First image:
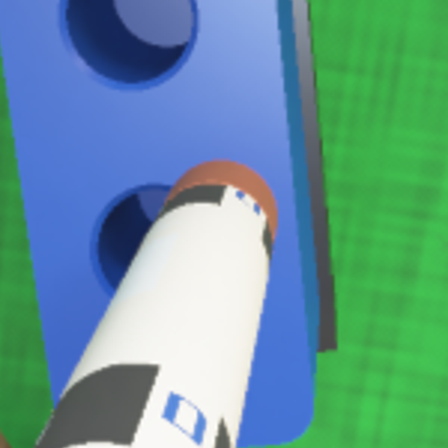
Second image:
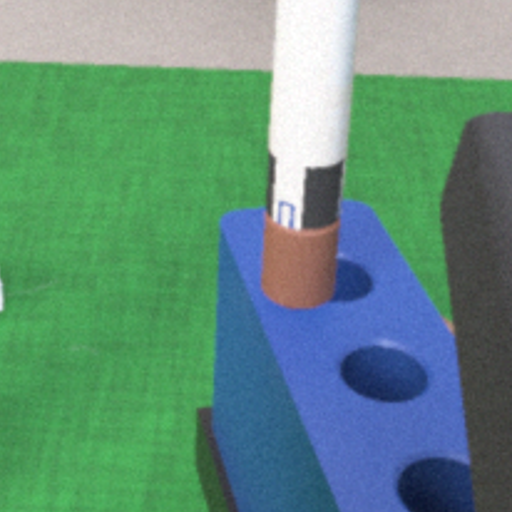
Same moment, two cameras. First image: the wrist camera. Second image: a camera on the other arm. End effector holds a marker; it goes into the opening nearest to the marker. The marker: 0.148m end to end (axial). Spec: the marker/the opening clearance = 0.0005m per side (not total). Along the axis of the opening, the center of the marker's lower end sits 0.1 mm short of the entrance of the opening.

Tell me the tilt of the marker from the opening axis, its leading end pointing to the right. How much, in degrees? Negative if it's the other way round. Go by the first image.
0
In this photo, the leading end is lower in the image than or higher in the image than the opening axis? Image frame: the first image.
Higher
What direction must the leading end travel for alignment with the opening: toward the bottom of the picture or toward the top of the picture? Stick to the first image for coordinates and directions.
Down
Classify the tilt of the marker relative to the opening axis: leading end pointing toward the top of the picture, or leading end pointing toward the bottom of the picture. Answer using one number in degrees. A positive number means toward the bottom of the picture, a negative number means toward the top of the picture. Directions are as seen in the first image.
0
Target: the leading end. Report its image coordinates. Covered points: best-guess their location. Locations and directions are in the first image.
(222, 215)
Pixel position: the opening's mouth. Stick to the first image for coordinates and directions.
(156, 252)
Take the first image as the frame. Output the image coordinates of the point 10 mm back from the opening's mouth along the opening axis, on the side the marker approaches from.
(146, 273)
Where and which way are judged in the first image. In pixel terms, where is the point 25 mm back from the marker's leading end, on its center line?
(203, 267)
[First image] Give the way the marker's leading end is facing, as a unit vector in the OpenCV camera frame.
[0.02, -0.37, 0.93]
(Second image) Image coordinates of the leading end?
(297, 291)
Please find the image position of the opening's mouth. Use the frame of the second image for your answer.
(333, 276)
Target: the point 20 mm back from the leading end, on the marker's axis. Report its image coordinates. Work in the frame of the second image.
(305, 179)
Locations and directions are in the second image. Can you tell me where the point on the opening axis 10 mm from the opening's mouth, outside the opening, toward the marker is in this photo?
(338, 222)
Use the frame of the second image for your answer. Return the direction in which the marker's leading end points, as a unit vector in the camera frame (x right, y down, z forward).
[-0.02, 0.91, 0.42]
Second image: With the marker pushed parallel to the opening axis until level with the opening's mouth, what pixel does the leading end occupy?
(297, 292)
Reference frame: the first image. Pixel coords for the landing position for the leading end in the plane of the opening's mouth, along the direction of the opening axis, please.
(222, 214)
